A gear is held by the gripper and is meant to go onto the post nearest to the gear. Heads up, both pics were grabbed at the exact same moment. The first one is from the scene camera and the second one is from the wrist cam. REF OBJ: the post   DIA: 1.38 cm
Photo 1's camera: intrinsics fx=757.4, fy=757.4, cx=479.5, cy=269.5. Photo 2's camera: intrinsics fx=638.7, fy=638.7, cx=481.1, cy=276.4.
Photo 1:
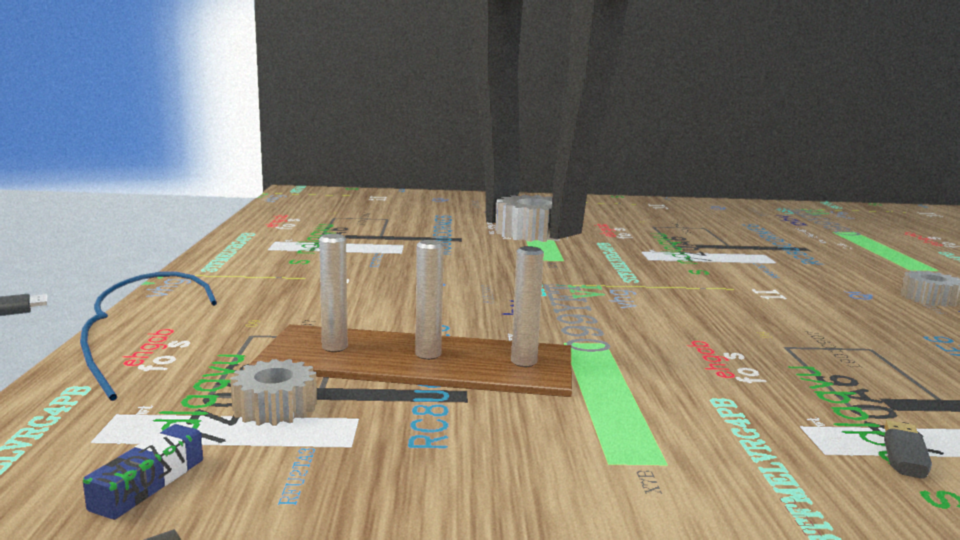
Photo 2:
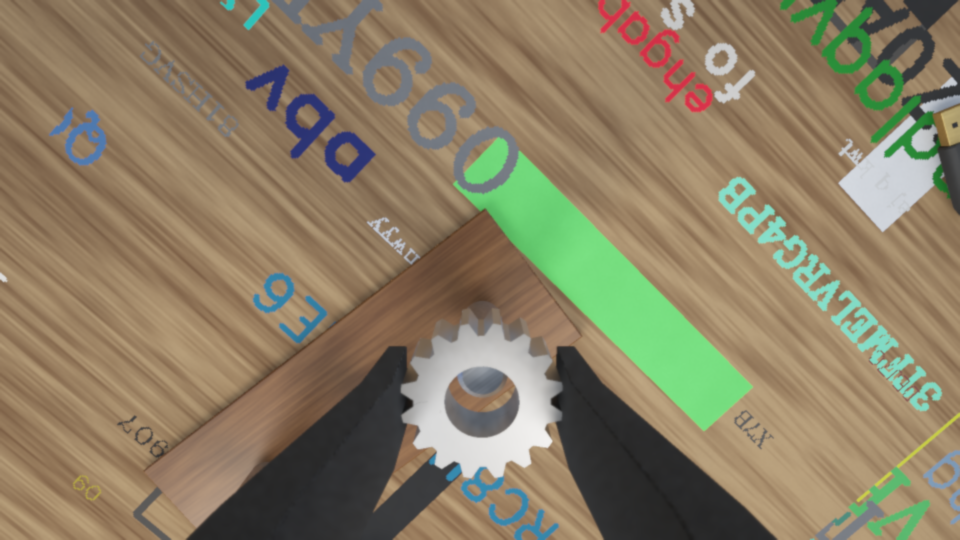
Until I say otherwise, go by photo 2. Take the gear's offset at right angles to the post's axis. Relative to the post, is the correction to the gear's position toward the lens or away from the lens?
Away from the lens
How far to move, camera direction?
1 mm away from the camera.
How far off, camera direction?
1 mm too close to the camera.
